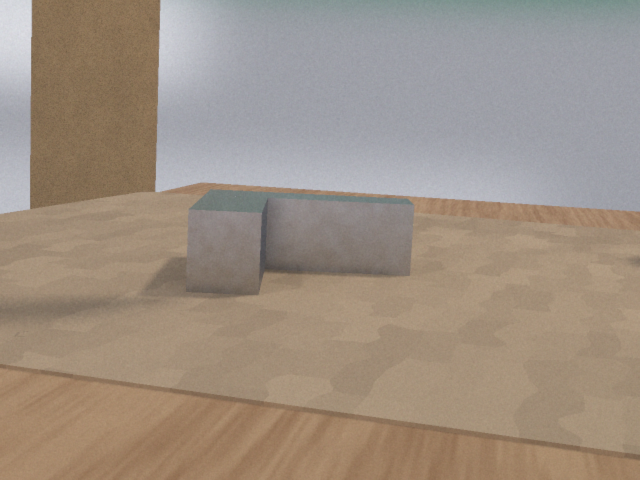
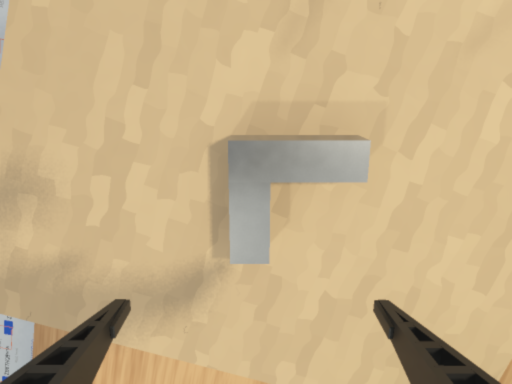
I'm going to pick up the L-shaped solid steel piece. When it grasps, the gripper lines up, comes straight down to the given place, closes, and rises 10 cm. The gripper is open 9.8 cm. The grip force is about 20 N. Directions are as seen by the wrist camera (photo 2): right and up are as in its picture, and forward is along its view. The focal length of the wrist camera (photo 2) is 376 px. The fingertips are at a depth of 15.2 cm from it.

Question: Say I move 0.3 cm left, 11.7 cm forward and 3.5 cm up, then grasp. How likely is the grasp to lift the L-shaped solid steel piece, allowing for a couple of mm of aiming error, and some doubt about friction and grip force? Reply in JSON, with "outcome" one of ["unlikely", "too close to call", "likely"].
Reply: {"outcome": "too close to call"}
